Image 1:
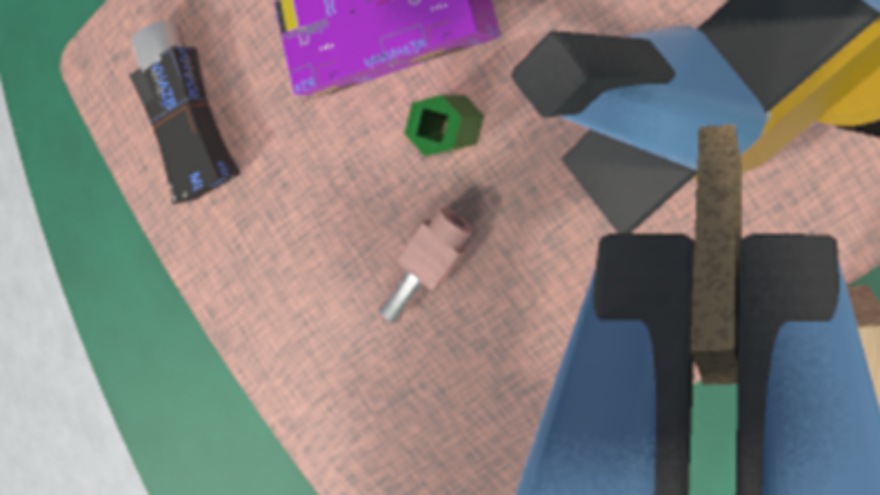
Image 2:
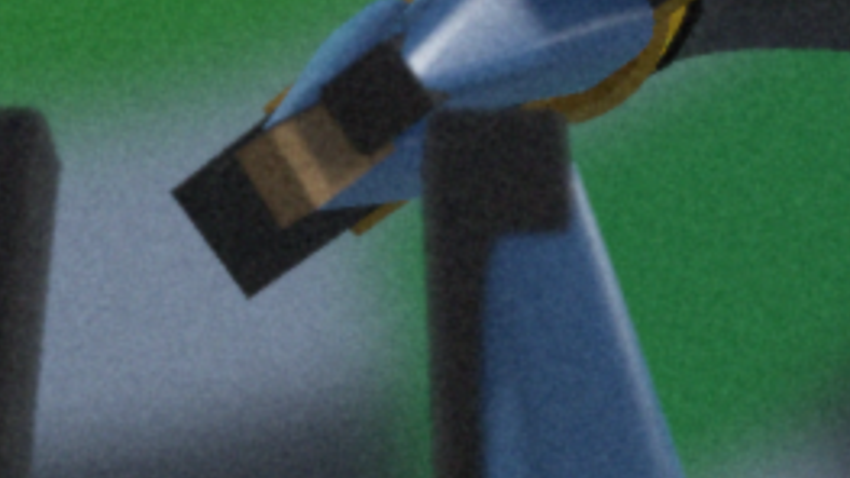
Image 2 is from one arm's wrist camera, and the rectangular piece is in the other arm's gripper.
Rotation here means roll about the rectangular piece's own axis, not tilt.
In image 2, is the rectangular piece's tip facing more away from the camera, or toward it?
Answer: toward
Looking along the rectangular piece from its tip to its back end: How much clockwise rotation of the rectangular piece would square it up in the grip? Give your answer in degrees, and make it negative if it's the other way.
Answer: -4
